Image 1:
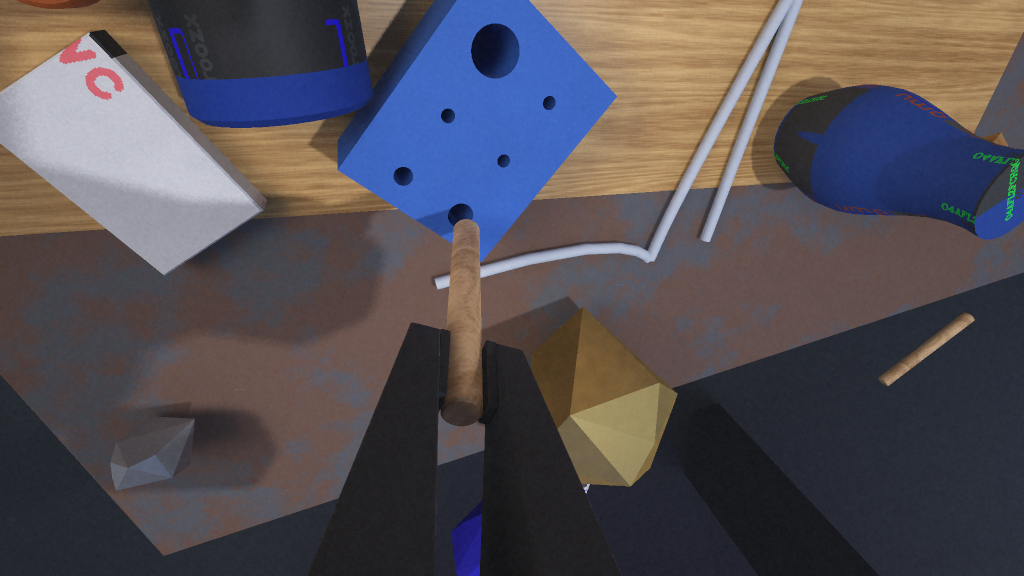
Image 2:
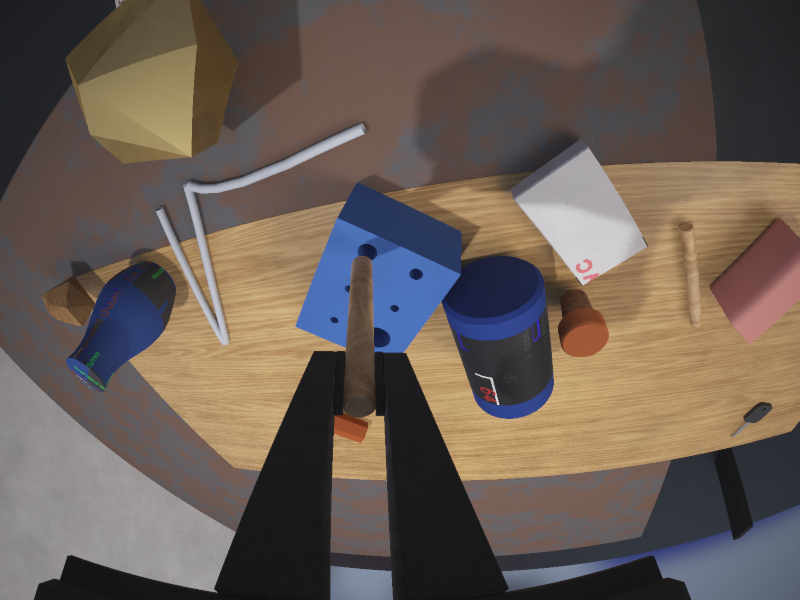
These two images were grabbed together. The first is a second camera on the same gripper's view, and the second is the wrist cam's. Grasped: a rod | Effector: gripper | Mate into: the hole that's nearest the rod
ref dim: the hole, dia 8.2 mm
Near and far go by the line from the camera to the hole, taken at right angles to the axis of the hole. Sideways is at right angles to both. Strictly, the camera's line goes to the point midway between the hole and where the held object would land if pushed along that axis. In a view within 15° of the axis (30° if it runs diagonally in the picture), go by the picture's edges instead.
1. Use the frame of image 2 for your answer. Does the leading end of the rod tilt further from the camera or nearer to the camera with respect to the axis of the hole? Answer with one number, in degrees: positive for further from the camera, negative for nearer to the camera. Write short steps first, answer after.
Leading end at (362, 264)
50 mm back along its center line: (360, 349)
If it were straight, that would be at (327, 365)
The difference has a component of 21.3 px nearer to the camera
At about 2.21 px/mm, that's 21.3 / 2.21 = 9.6 mm
Its tail end leans asin(9.6 / 50) = 11° that way, so its leading end points further from the camera
Answer: 11
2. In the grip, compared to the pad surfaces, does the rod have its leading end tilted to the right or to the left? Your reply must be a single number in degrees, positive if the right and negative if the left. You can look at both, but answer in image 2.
0
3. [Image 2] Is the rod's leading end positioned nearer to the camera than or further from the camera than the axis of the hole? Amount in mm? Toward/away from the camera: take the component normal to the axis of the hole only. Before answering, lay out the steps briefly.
Image 2: leading end at (362, 264), hole at (367, 252)
Image 1: leading end at (466, 229), hole at (460, 215)
Let g be the gap along the axis, d the offset away from image 2's camera, and s the offset to the right in image 2
s ≈ -0.3 mm
In image 2 it looks 4.9 mm out along the axis: 0.59 g + 0.81 d = 4.9
In image 1 it looks 4.6 mm out along the axis: 0.42 g - 0.45 d - 0.79 s = 4.6
Solving: g = 9.5 mm, d = -0.9 mm
Answer: 0.9 mm nearer
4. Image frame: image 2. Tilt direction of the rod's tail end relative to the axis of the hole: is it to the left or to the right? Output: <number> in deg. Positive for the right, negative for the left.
8
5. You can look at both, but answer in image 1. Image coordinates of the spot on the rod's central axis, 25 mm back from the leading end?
(465, 275)
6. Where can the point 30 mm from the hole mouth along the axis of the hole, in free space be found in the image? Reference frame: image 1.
(483, 257)
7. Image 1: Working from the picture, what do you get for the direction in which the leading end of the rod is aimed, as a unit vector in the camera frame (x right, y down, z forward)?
[-0.07, -0.57, 0.82]
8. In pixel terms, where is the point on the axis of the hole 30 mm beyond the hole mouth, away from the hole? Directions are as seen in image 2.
(350, 300)
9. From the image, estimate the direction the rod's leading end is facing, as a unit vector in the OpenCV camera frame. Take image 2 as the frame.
[-0.07, -0.57, 0.82]
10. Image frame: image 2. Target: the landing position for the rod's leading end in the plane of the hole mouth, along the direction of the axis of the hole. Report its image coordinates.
(367, 250)
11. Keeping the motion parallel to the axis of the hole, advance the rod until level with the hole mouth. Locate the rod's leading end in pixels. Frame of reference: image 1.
(460, 218)
